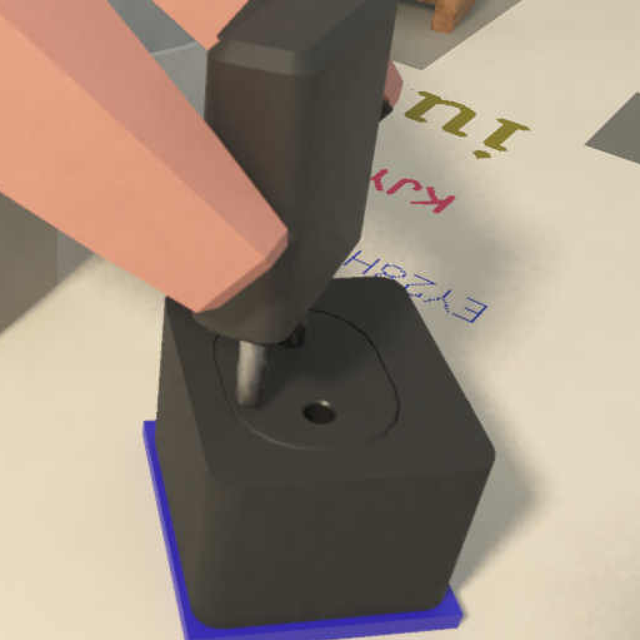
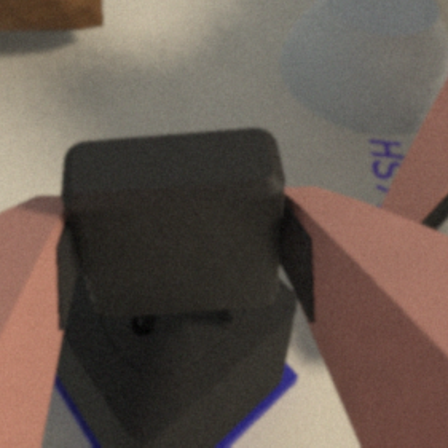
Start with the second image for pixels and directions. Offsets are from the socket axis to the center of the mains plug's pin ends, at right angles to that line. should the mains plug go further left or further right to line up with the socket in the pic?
further left
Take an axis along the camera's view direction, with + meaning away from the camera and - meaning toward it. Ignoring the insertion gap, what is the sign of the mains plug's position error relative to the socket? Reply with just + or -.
-
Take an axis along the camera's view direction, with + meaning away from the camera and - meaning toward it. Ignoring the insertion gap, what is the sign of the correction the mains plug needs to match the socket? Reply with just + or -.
+
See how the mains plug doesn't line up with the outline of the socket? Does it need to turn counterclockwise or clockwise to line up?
counterclockwise
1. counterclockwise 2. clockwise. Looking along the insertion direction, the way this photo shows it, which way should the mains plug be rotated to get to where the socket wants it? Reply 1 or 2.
1
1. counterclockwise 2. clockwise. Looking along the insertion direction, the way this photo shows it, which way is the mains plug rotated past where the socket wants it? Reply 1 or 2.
2
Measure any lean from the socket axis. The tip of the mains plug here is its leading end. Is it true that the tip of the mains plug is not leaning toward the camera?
Yes
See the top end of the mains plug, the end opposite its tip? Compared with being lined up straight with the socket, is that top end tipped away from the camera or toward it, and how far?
Toward the camera, 4 degrees.
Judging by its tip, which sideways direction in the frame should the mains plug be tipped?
Left
